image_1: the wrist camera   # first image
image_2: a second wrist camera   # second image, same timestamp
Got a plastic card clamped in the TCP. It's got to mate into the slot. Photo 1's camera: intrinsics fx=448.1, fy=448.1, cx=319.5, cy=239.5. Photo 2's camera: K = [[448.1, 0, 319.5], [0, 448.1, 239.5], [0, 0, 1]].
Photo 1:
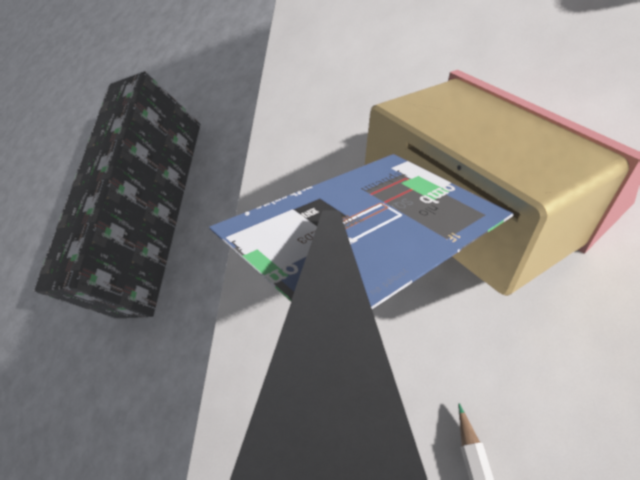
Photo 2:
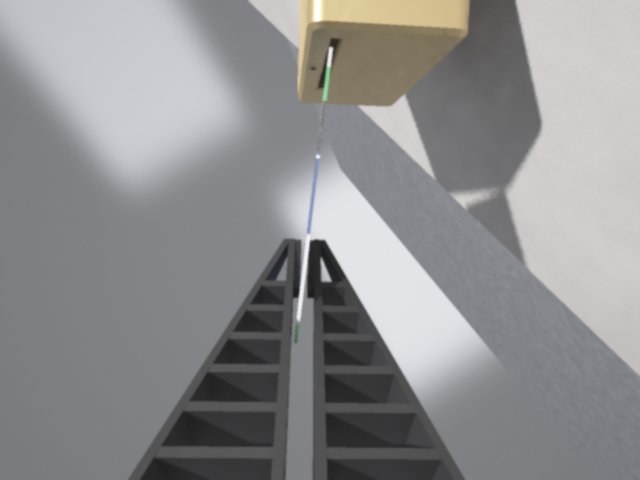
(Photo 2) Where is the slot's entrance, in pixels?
(326, 68)
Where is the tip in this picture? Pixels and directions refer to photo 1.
(447, 182)
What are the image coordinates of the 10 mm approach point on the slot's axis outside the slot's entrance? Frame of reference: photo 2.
(326, 97)
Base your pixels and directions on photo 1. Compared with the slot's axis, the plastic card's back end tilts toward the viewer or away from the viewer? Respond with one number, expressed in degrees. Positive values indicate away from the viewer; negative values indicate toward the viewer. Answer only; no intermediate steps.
-8.7
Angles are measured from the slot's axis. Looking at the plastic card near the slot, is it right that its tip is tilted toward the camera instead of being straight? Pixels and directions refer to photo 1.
No
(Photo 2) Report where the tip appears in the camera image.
(326, 83)
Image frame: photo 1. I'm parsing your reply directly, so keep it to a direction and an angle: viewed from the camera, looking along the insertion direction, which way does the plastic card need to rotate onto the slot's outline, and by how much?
clockwise 2.8°
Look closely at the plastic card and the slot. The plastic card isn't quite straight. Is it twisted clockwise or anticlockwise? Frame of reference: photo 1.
anticlockwise
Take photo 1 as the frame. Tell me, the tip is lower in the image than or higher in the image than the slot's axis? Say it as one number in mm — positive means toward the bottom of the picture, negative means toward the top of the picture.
0.0
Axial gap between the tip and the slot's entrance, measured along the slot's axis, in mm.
5.0 mm
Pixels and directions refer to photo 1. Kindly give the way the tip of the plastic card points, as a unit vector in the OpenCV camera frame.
[0.74, -0.36, 0.56]
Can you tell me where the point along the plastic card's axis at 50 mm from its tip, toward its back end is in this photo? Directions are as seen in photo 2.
(309, 224)
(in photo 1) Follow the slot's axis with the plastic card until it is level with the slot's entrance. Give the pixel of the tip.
(456, 178)
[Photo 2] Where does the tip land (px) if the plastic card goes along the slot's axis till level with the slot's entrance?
(326, 68)
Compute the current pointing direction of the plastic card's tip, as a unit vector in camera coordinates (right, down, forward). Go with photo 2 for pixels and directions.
[0.12, -0.99, 0.05]
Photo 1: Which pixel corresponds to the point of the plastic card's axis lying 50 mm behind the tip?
(355, 228)
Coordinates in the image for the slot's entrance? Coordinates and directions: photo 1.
(456, 178)
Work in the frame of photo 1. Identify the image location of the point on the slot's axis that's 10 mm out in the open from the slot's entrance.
(438, 186)
